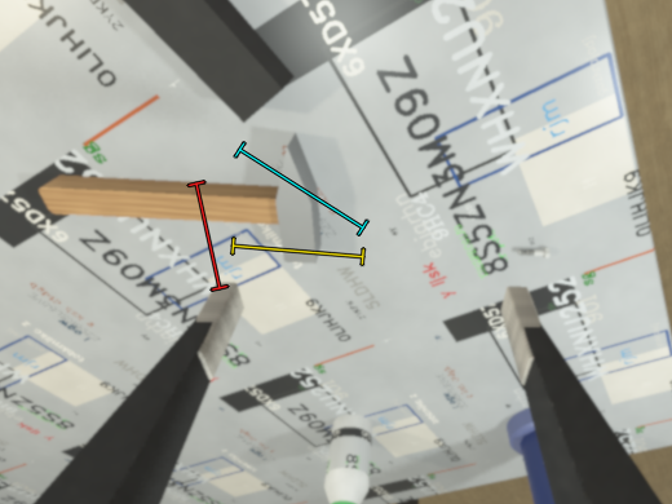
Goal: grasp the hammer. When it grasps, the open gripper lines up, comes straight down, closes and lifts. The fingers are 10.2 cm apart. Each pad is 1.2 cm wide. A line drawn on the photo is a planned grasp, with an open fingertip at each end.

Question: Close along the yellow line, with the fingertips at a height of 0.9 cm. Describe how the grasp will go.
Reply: It's held firmly, and lifts cleanly.
